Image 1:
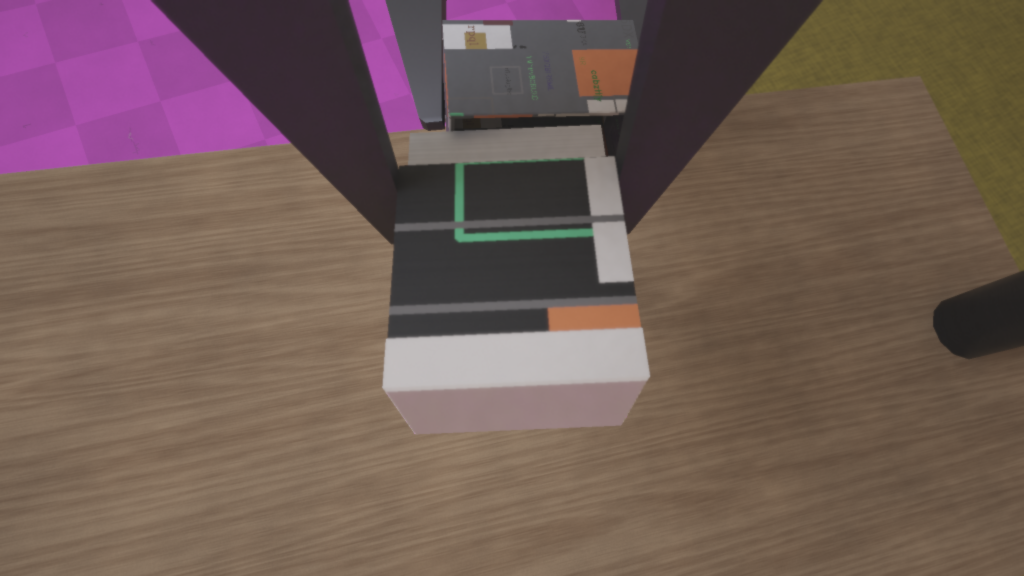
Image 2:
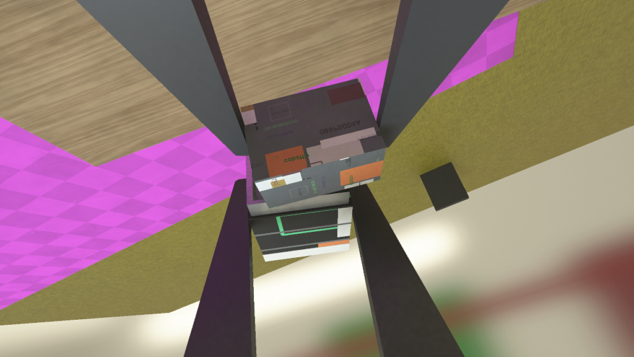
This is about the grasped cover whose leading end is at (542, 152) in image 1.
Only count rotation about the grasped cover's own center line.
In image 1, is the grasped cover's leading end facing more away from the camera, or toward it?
toward
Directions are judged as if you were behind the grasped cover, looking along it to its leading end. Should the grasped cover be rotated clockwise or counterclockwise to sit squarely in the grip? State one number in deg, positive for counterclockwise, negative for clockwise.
-10.9
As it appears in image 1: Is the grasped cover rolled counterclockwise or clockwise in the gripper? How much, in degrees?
clockwise, 10.9°
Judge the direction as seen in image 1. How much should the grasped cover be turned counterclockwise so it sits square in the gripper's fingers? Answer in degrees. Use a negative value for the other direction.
10.9
